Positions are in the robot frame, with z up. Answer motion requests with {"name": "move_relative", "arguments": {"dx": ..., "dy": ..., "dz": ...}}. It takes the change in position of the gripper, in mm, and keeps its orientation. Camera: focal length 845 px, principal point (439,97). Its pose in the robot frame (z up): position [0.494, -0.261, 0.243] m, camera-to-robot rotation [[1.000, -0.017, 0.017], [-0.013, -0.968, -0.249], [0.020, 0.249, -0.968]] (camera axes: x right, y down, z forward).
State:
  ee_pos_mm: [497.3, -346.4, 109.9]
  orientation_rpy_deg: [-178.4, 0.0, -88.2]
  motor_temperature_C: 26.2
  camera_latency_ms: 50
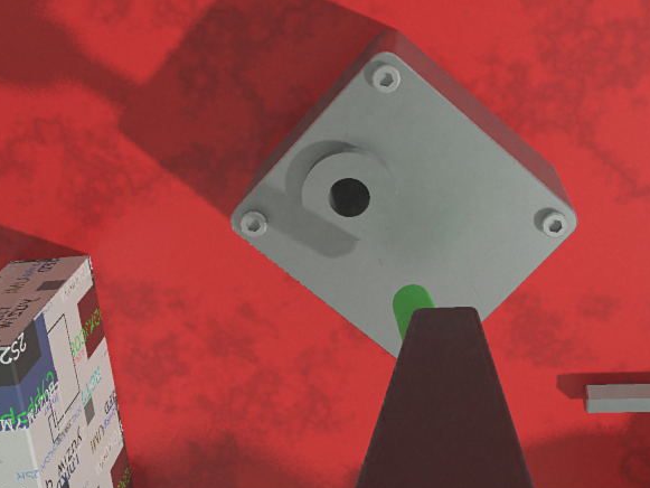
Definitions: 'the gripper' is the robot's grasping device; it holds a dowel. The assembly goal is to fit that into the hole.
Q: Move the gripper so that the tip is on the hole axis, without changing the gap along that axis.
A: {"name": "move_relative", "arguments": {"dx": -14.5, "dy": 21.2, "dz": 0.0}}

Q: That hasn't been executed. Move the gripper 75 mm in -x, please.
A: {"name": "move_relative", "arguments": {"dx": -75.0, "dy": 0.0, "dz": 0.0}}
